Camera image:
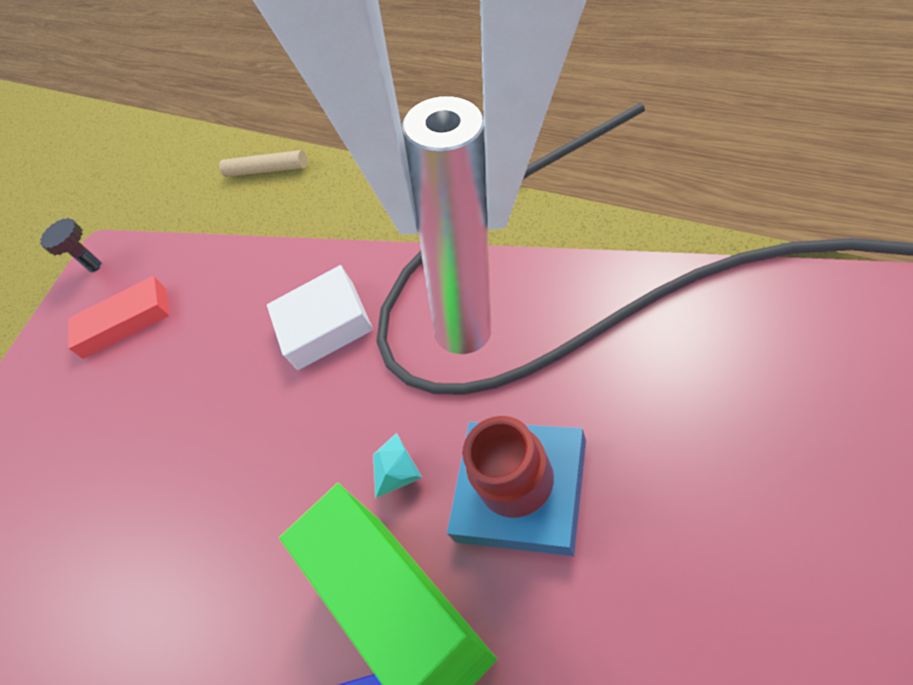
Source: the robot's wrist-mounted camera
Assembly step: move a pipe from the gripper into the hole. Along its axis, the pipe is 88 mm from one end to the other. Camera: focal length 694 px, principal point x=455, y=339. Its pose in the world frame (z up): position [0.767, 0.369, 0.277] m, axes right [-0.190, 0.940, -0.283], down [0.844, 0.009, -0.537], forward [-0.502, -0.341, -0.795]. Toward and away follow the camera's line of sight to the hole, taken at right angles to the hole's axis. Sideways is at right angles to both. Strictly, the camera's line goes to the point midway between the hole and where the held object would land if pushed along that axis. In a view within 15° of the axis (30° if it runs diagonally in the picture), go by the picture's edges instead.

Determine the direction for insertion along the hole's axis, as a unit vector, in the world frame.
[0.00, 0.00, -1.00]
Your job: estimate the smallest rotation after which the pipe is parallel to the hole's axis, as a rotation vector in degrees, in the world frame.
[12, 3, 0]
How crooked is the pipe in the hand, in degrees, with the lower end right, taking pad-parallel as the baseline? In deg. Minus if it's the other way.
0
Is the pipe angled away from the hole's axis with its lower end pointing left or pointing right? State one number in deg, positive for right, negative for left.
-12
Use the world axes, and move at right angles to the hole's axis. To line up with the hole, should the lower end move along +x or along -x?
+x
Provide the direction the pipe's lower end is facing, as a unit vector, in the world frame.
[0.06, -0.22, -0.97]
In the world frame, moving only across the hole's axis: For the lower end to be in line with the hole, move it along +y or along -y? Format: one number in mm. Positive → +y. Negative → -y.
+9.5
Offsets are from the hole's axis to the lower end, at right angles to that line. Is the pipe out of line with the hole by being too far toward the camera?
No
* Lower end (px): x=462, y=330
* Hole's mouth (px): x=497, y=448
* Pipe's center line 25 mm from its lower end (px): x=458, y=284
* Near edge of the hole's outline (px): x=509, y=471
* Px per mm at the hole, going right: 2.8
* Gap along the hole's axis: 32.7 mm
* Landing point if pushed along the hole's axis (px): x=486, y=377
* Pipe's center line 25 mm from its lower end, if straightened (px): x=440, y=287
